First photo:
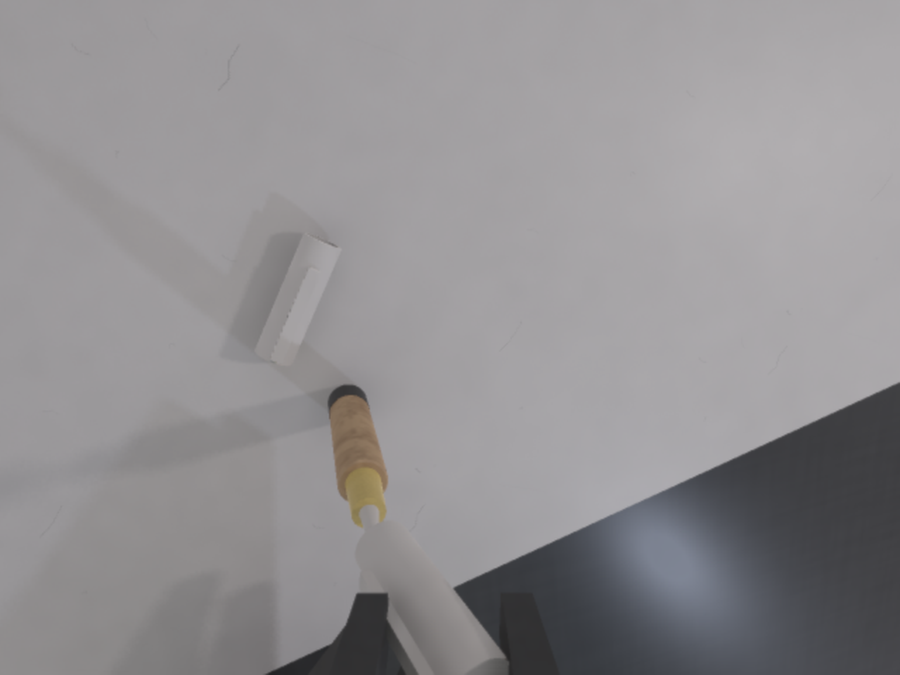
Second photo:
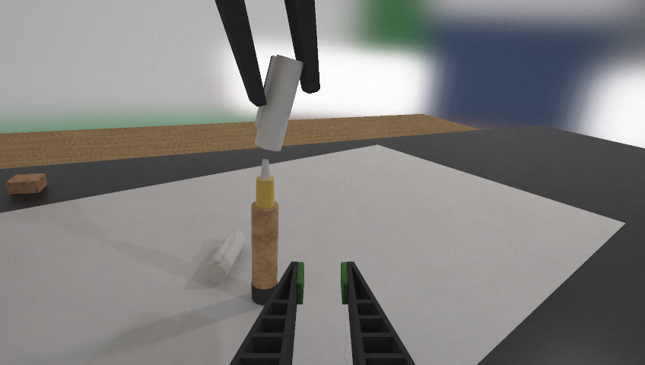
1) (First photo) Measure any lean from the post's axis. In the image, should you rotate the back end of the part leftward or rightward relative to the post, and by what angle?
Leftward, 14°
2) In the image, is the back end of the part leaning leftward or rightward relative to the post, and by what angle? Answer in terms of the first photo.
Rightward, 14°
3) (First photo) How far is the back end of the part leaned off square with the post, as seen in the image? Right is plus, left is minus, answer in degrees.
14°
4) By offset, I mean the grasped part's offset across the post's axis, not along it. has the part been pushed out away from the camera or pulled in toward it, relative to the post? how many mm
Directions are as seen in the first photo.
pulled in toward the camera, 1 mm
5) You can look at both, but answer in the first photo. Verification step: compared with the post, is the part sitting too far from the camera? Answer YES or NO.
NO
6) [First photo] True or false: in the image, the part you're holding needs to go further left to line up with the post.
True
